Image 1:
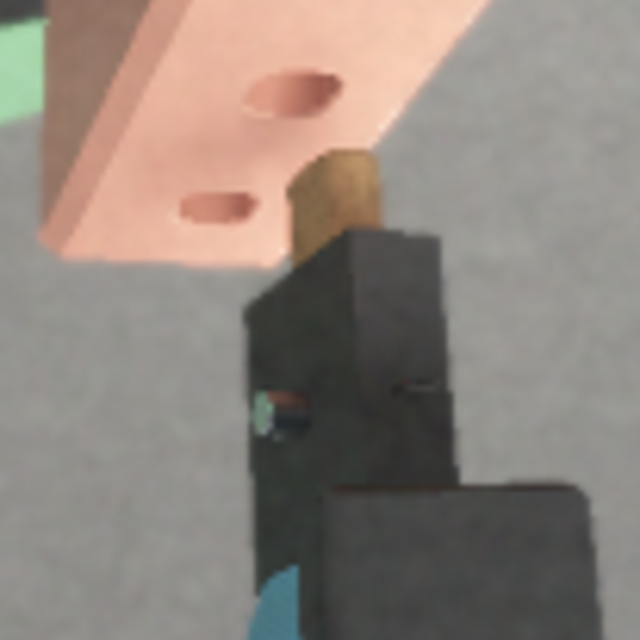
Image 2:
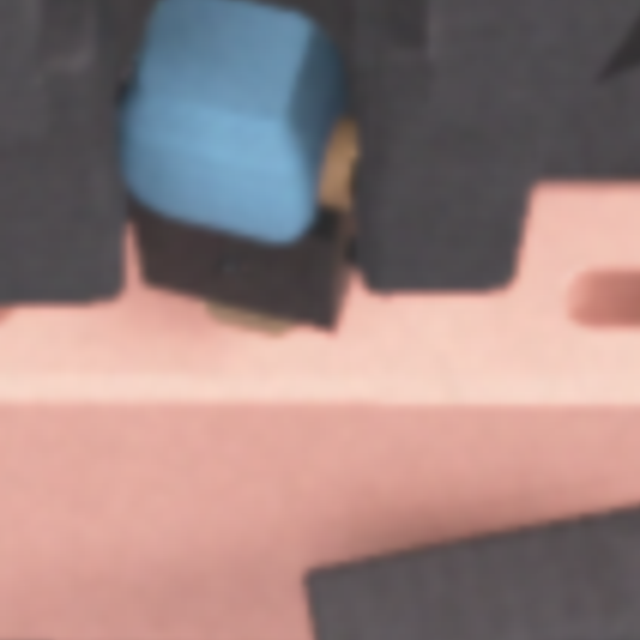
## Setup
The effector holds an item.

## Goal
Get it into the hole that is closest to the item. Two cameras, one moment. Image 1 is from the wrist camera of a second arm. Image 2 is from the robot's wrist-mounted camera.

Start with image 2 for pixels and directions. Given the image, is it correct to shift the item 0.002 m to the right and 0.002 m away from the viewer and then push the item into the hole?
No. Tilt the item's back end 4 degrees to the left and 3 degrees away from the viewer, pivoting on its tip. Turn it 13 degrees anticlockwise, as seen from its back end. Then make that move, and push it straight in.
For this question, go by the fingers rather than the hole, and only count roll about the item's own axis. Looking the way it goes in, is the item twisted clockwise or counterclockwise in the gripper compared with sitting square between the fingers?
It's twisted clockwise in the gripper.
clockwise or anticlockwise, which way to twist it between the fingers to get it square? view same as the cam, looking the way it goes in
anticlockwise
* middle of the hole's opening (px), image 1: [292, 96]
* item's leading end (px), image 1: [332, 170]
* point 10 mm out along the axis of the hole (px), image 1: [295, 301]
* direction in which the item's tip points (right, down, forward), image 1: [-0.05, -0.86, 0.51]
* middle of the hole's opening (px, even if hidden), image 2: [285, 296]
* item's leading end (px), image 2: [252, 309]
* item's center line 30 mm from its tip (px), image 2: [228, 86]
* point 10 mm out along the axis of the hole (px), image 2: [266, 228]
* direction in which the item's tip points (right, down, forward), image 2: [0.06, 0.42, 0.90]
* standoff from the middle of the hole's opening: 0.003 m
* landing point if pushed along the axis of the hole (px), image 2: [259, 329]
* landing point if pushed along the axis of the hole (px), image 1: [331, 108]
